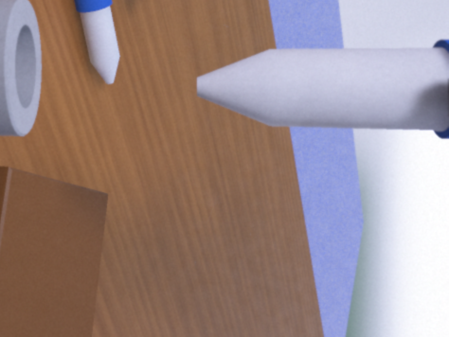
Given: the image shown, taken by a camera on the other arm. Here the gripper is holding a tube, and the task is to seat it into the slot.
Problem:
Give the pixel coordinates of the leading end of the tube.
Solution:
(197, 86)
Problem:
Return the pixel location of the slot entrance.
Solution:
(26, 66)
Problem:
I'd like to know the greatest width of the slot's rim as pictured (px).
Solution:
83 px
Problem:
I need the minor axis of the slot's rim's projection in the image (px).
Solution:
21 px
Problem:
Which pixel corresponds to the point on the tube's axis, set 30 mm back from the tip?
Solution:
(410, 88)
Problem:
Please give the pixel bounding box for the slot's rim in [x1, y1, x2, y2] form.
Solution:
[15, 24, 35, 108]
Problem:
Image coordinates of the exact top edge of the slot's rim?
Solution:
(26, 24)
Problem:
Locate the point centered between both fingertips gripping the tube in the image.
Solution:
(428, 96)
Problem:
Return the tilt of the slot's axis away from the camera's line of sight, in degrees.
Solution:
76°
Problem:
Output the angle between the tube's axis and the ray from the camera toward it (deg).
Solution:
89°
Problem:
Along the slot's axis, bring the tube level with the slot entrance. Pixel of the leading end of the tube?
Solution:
(25, 85)
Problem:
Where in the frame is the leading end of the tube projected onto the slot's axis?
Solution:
(197, 66)
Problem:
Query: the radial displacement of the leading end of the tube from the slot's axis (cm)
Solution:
0.33 cm
